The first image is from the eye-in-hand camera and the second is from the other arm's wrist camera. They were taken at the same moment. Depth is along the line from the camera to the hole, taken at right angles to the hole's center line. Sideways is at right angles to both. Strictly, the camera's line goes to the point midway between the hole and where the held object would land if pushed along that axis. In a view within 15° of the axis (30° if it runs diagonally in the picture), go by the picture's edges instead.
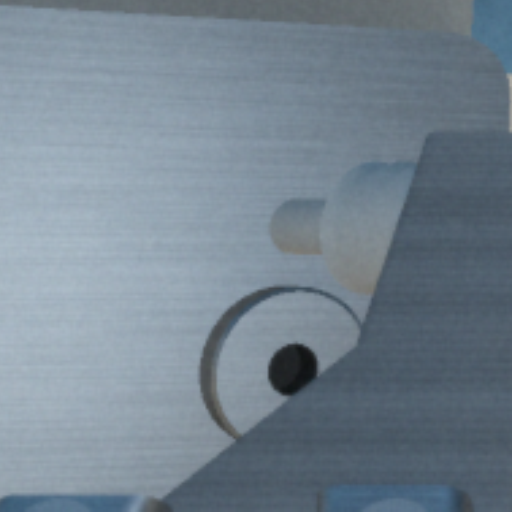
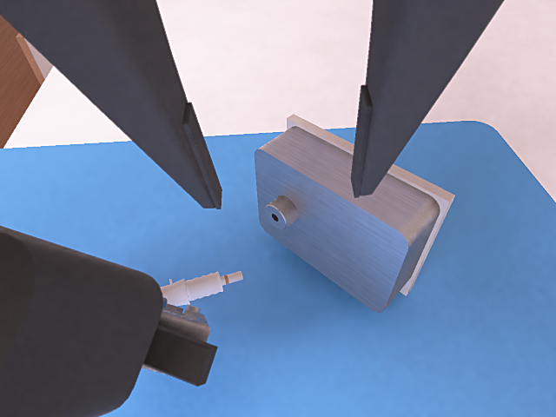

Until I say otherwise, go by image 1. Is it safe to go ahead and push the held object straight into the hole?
Not yet. Swing the held object's tail end 27° to the left, pivoting on its leading end. Shift the held object 5.3 mm to the right and 10.8 mm toward the bottom of the picture. Then guide it straight in.
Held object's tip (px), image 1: (290, 226)
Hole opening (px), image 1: (293, 369)
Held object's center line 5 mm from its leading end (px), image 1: (334, 226)
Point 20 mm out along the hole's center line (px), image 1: (337, 382)
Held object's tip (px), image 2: (242, 275)
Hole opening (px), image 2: (275, 217)
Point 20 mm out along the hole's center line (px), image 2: (241, 244)
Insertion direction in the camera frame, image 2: [0.69, -0.54, 0.49]
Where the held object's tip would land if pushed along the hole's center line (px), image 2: (284, 239)
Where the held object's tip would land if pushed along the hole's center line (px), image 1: (240, 234)
